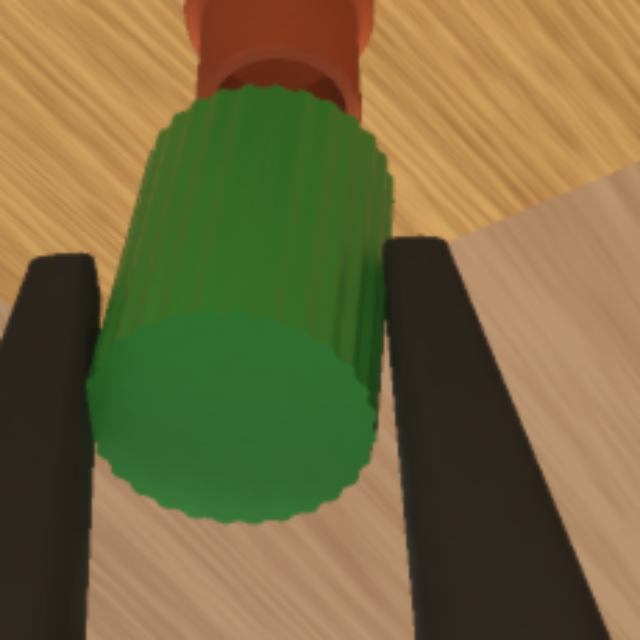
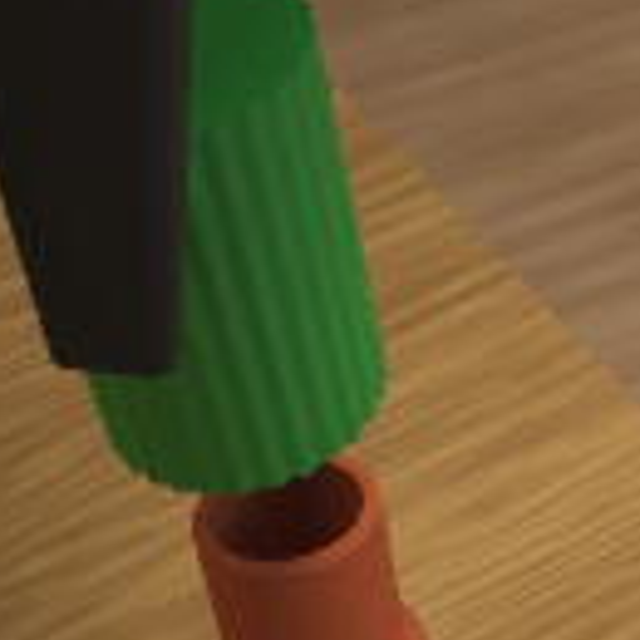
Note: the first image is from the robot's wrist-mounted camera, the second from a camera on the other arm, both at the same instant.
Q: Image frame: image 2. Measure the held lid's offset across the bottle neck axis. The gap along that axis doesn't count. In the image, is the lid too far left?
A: Yes
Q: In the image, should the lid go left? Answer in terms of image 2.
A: No
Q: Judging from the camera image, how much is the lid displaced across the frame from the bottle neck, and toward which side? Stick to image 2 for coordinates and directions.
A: 1.0 mm toward the left
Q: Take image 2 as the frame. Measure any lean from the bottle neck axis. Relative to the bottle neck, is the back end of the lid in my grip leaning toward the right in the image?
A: No
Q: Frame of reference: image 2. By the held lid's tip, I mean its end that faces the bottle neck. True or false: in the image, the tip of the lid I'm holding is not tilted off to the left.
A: True
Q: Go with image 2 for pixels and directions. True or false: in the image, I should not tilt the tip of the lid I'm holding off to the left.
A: False
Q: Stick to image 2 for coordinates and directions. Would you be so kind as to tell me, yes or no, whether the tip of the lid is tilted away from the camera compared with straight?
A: Yes
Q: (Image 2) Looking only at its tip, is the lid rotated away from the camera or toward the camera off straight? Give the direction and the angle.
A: Away from the camera, 5°
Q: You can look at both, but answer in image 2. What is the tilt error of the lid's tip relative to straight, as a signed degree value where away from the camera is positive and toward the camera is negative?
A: +5°
